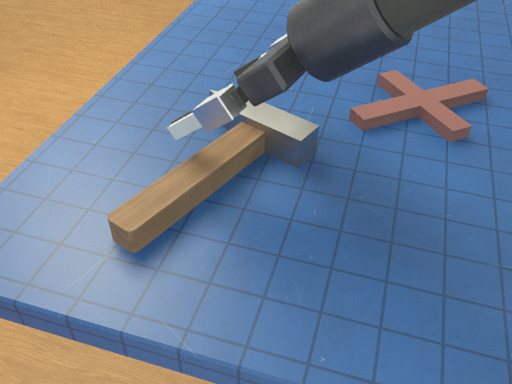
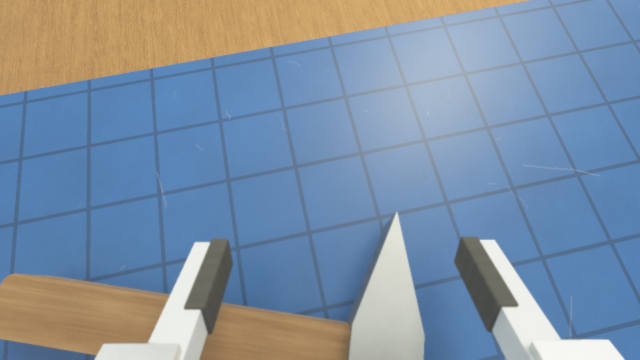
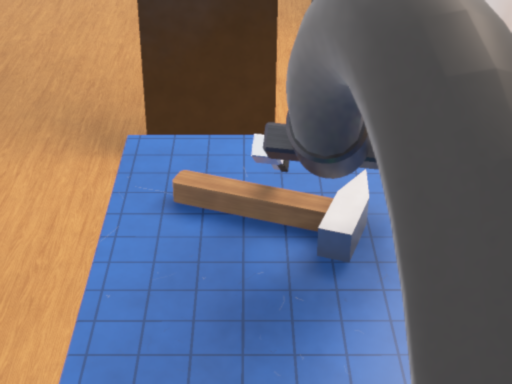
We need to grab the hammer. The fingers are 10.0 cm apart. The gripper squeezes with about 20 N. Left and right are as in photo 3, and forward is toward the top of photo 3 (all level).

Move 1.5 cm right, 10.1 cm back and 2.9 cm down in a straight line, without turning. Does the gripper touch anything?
Yes.
